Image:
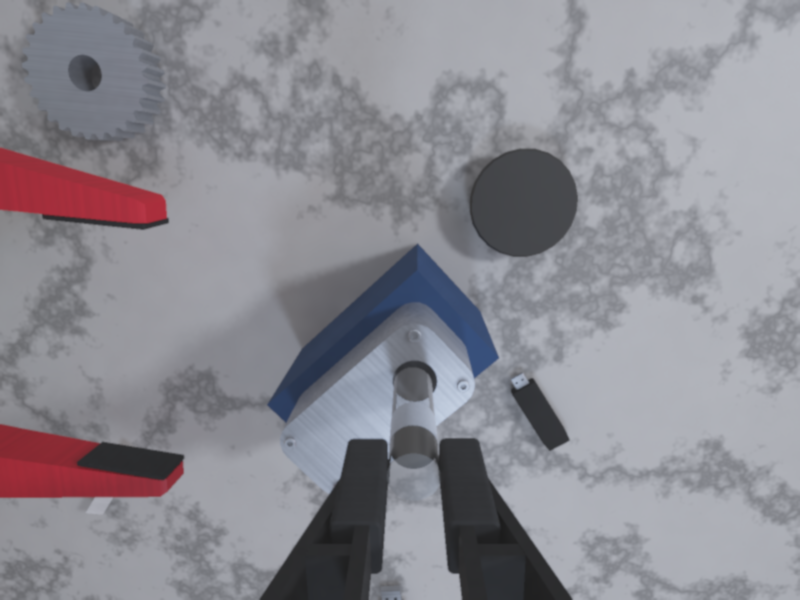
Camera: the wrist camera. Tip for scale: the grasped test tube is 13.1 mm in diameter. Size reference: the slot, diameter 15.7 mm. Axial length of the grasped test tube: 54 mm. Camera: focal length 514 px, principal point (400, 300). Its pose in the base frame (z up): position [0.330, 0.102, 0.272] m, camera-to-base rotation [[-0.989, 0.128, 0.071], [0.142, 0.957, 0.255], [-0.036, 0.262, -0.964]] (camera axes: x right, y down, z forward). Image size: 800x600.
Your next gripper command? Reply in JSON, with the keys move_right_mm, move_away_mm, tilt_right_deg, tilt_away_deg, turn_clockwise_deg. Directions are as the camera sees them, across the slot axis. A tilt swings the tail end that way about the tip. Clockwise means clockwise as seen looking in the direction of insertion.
{"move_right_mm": 0.7, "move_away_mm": 0.2, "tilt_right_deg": -1, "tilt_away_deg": 0, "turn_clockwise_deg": 0}

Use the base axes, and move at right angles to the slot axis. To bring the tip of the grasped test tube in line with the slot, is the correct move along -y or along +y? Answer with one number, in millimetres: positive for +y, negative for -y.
+0.3

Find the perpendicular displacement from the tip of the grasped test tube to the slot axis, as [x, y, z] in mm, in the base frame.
[-0.6, 0.3, 0.0]

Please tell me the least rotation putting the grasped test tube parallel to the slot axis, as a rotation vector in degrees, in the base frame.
[0, 1, 0]

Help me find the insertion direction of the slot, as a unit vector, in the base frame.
[0.00, 0.00, -1.00]

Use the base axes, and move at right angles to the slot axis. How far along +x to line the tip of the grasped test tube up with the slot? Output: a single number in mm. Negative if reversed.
-0.6
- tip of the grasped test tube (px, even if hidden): (412, 383)
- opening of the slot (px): (414, 381)
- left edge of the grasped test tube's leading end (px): (395, 383)
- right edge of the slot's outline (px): (437, 381)
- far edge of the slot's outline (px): (414, 401)
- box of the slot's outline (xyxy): [392, 360, 437, 401]
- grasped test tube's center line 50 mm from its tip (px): (413, 467)
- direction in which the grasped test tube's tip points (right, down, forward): [0.02, -0.26, 0.96]
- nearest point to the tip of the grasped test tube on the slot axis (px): (414, 384)
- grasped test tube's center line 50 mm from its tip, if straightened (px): (410, 467)
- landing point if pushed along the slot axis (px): (412, 380)
